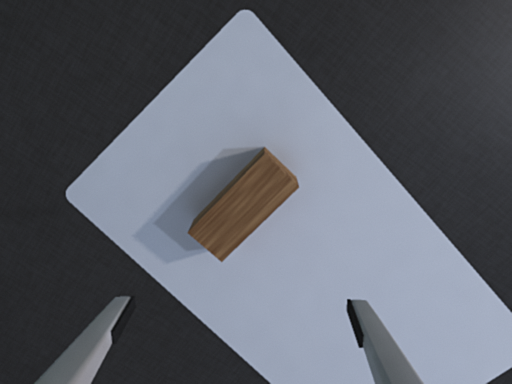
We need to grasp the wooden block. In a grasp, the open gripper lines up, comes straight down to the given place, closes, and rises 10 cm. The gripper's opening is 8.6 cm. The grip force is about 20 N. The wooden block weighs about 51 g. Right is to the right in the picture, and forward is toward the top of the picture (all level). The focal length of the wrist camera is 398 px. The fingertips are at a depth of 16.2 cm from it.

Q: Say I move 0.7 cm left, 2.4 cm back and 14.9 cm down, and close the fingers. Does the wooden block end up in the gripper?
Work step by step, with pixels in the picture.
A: Open fingertips: (188, 222) and (298, 223)
Their height above the table: 1.5 cm
Way in: clear.
The fingers overlap it by 1.4 cm from their tips.
Width at the pads: 4.5 cm
Once gripped, the pads press on it about 25° from head-on.
Weight: about 51 g
Center of mass: (243, 204), 2.1 cm horizontally from the middle of where it's gripped
The pads can hold that.
Answer: Yes.

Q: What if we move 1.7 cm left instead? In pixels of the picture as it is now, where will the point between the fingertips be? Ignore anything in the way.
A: (199, 302)

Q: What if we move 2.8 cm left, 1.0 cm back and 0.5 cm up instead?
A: (169, 330)

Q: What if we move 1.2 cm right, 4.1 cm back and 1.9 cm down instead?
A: (269, 354)
